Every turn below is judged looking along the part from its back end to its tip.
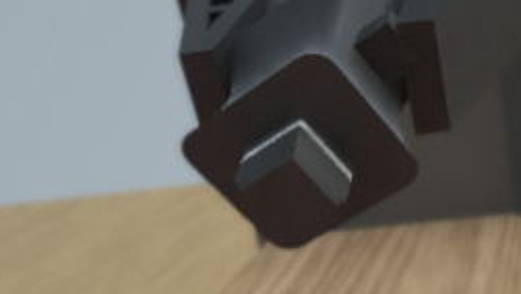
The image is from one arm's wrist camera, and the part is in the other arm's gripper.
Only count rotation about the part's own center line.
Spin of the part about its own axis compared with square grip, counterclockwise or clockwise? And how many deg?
Clockwise, 26°

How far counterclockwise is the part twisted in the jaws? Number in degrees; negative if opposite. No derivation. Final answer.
-26
